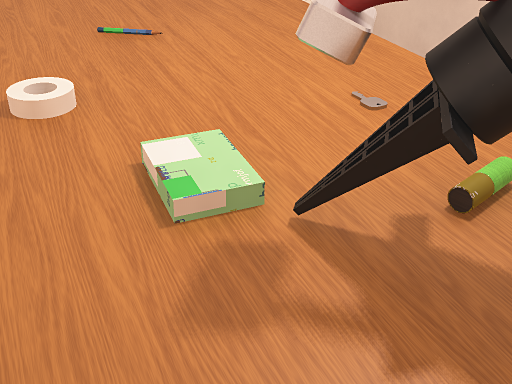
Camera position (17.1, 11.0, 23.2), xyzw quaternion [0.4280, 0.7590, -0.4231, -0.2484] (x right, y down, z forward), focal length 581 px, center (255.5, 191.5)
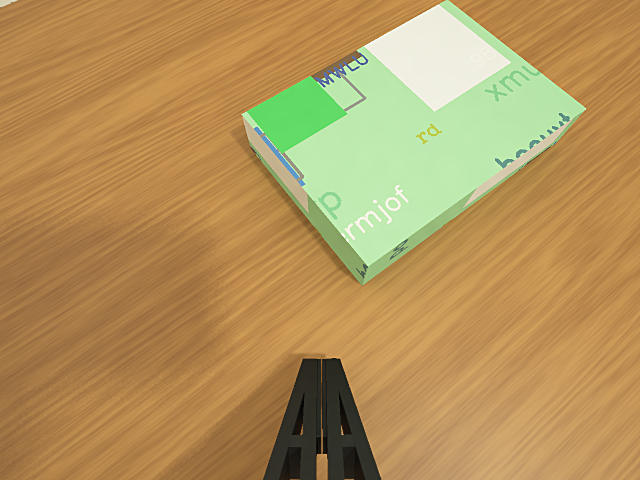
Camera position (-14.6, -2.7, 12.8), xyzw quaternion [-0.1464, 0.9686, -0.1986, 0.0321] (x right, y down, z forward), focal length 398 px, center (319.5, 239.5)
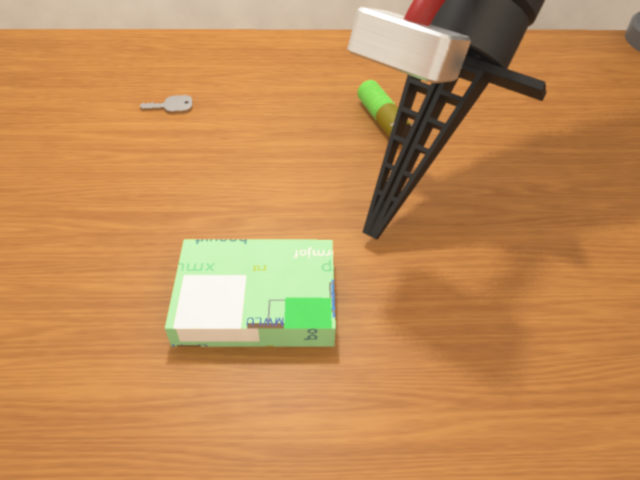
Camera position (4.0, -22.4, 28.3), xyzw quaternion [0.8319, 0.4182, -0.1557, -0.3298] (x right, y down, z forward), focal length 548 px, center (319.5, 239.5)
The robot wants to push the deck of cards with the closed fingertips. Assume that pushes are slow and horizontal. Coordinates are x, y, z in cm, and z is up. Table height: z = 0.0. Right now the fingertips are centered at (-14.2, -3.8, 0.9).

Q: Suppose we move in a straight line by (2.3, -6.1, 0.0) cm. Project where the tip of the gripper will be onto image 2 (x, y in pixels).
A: (309, 173)

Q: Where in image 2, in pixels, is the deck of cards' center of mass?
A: (408, 129)

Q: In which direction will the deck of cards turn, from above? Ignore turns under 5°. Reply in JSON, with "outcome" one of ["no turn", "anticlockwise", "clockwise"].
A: {"outcome": "clockwise"}

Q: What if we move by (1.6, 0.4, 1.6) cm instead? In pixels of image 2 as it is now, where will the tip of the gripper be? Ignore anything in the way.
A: (254, 353)

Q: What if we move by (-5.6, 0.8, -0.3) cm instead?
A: (510, 463)

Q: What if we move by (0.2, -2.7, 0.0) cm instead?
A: (340, 278)

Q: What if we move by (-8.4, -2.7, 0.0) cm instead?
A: (629, 362)
